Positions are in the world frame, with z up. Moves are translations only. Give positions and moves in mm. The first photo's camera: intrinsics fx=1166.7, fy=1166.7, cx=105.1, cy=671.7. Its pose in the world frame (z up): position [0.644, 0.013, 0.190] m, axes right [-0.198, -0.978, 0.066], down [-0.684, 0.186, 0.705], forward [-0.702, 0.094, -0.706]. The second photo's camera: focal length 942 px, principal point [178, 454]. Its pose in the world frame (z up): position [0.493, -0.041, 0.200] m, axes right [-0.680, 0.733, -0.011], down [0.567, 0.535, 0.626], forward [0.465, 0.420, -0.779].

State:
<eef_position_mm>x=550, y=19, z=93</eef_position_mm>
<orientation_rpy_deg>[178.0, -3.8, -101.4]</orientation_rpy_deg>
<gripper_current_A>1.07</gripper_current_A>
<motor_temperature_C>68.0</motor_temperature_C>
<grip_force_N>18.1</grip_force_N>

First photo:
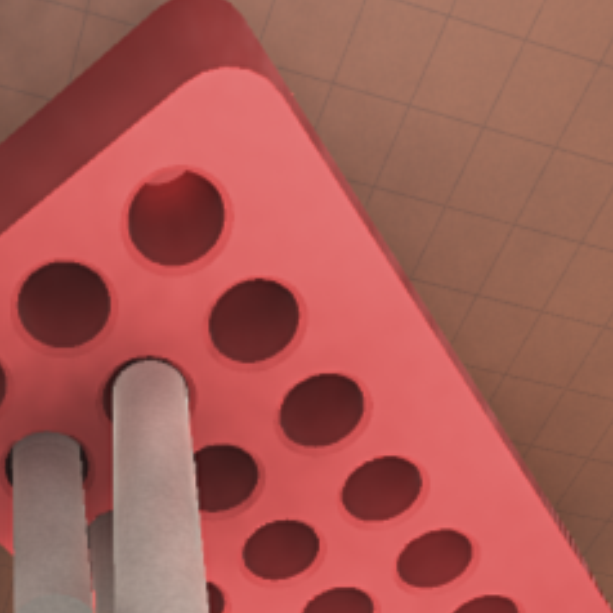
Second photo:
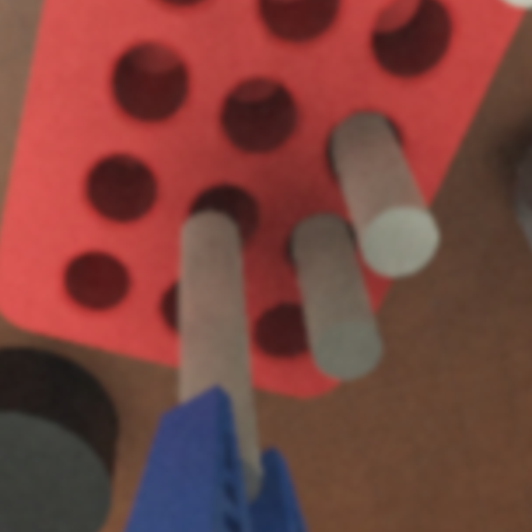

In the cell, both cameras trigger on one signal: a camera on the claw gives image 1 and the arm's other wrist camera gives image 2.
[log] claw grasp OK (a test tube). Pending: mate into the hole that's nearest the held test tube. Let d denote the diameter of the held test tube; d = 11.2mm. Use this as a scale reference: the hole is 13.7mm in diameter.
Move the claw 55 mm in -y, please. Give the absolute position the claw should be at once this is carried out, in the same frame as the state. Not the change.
x=550, y=-36, z=93
